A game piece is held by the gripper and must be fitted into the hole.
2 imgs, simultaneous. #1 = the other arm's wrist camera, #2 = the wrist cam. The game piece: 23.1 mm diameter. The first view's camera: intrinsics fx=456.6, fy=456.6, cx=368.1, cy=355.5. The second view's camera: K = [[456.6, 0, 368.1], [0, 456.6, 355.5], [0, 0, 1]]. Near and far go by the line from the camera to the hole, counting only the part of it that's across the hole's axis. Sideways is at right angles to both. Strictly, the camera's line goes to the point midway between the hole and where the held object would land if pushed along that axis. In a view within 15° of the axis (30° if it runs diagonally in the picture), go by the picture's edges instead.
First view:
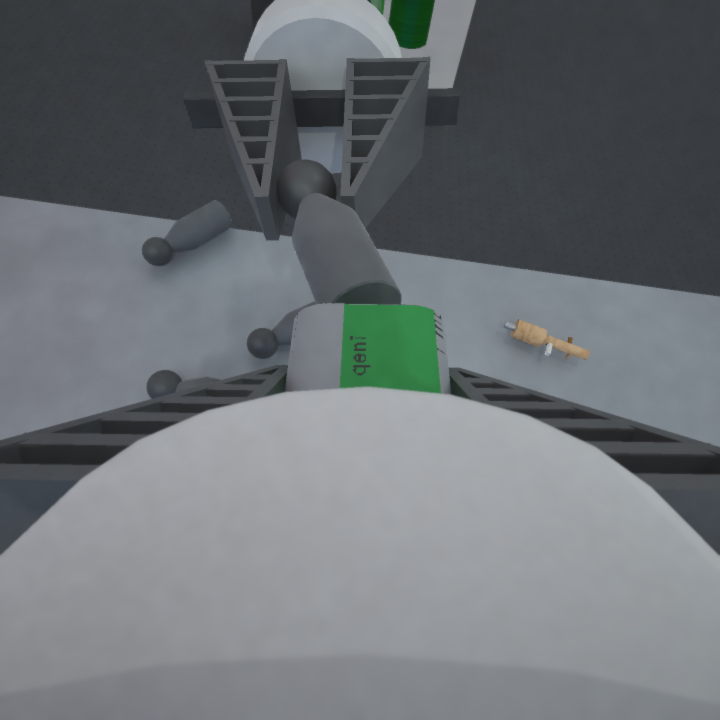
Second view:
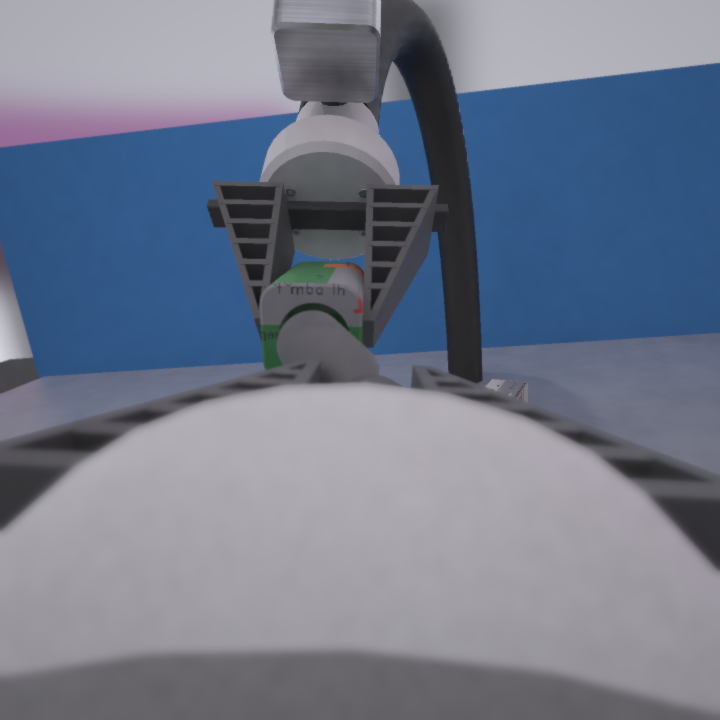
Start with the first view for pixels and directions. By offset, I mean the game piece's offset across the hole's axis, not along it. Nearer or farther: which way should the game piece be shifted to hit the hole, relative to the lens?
Farther
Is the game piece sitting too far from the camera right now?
No
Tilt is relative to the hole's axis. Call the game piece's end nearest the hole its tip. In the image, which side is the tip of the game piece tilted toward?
Right
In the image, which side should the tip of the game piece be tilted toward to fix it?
Left
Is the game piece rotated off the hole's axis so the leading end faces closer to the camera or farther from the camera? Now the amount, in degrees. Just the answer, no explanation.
closer, 1°
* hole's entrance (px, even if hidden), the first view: (364, 350)
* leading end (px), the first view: (364, 312)
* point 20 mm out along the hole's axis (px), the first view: (365, 294)
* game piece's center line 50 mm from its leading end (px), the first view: (314, 206)
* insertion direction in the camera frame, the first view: [-0.01, 0.83, -0.56]
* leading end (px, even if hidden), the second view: (310, 343)
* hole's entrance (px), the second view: (314, 338)
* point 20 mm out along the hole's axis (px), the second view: (306, 355)
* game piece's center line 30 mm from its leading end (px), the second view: (335, 374)
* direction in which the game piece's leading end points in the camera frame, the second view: [-0.34, -0.32, 0.88]
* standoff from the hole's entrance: 11.9 mm
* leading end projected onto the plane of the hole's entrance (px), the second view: (315, 333)
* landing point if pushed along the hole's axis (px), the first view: (363, 346)
